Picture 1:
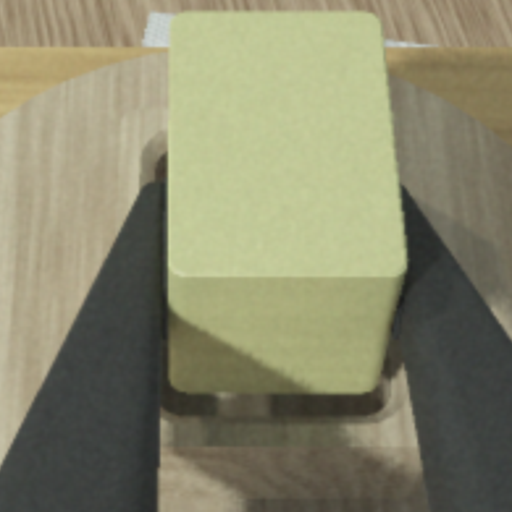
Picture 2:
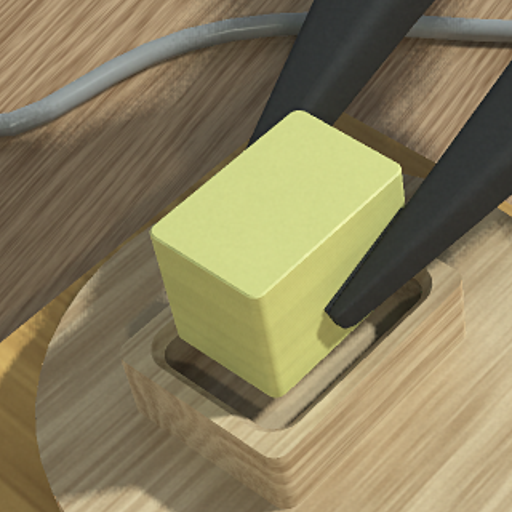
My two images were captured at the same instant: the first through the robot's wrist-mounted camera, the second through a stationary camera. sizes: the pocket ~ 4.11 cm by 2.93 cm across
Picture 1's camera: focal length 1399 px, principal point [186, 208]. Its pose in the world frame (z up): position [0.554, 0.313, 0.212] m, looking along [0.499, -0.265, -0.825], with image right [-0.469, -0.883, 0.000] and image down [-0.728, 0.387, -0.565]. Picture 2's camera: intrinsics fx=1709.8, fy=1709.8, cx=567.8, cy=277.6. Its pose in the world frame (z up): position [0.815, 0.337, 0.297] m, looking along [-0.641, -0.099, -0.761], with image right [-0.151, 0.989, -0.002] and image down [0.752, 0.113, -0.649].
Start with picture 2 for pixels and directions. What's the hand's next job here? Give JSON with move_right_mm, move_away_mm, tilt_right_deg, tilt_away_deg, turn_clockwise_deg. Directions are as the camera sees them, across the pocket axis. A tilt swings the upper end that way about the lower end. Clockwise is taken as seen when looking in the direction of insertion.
{"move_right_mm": -1.0, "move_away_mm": -0.8, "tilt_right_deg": 0, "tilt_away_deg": 0, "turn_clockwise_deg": 0}
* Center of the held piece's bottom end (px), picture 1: [269, 263]
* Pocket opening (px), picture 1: [268, 264]
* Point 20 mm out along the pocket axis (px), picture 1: [276, 172]
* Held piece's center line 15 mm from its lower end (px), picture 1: [275, 194]
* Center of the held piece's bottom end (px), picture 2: [297, 302]
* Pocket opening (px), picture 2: [293, 314]
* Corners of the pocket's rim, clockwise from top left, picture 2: [152, 349], [310, 210], [430, 281], [275, 430]
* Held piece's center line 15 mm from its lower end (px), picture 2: [286, 245]
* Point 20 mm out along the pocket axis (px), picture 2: [279, 239]
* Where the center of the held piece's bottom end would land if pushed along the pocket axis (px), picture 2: [298, 310]
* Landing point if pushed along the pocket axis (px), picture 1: [268, 272]
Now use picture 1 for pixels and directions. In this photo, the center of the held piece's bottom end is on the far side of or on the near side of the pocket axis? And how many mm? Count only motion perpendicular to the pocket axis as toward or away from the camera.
1.3 mm to the near side
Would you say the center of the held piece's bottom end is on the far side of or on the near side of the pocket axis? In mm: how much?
1.3 mm to the near side
